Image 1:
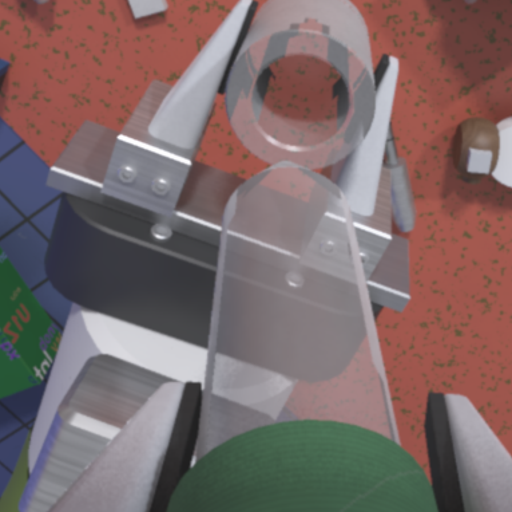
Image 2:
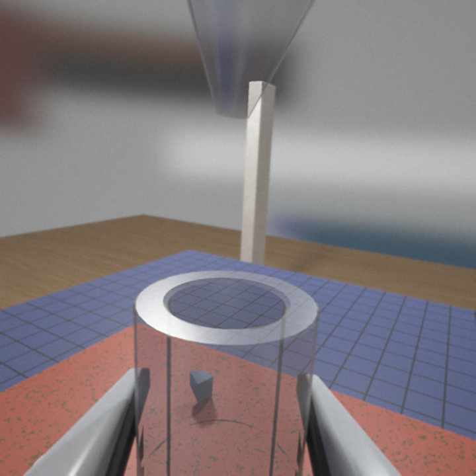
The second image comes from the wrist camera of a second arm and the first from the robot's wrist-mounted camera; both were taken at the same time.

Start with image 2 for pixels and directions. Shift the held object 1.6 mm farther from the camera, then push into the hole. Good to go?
Not yet. Swing the held object's tail end 5° left, pivoting on its tip. Then make that move, and slide it straight in.
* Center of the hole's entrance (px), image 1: (300, 103)
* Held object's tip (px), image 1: (285, 173)
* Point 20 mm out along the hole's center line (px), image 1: (294, 144)
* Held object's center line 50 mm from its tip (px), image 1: (296, 394)
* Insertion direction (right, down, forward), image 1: [0.01, -0.37, 0.93]
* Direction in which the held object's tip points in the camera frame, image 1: [-0.09, -0.37, 0.93]
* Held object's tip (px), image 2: (232, 115)
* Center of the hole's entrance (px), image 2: (227, 299)
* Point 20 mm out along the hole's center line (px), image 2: (232, 177)
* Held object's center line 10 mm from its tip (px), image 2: (242, 40)
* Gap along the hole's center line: 28.7 mm
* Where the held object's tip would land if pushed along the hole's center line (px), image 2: (225, 303)
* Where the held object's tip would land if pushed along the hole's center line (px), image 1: (295, 109)
